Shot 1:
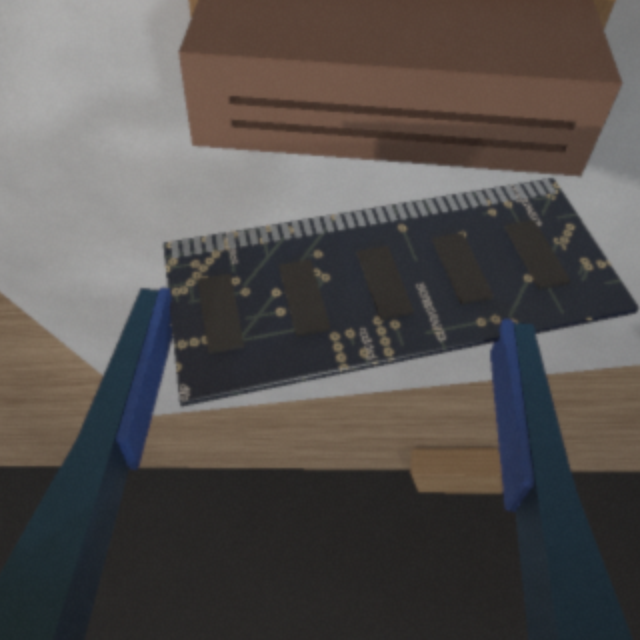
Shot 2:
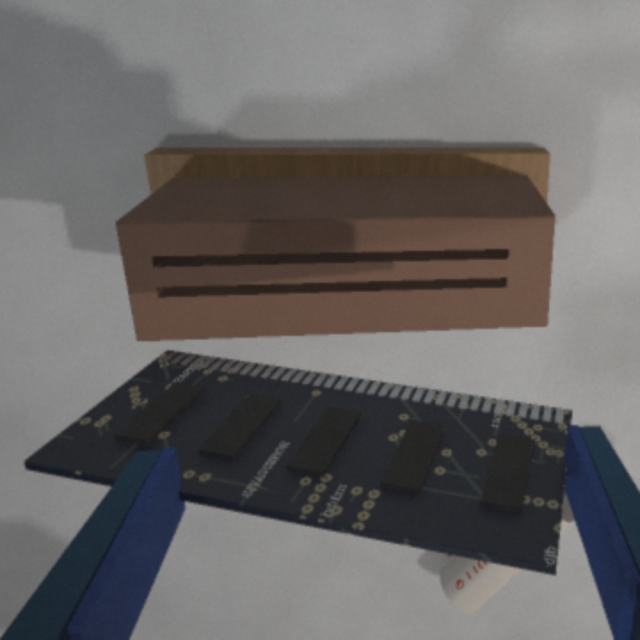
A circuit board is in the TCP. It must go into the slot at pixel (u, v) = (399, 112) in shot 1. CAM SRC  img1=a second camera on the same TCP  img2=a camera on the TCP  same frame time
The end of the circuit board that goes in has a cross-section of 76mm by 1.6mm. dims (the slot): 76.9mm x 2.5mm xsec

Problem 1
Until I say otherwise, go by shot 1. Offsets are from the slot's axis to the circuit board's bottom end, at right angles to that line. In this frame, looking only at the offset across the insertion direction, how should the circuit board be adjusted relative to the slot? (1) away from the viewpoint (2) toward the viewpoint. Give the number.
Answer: 1
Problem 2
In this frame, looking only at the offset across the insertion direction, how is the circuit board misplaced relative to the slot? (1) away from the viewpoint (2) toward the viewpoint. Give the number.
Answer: 2
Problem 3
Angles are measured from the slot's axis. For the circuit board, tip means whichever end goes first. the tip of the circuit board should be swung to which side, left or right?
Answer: right
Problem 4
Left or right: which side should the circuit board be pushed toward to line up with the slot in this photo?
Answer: right
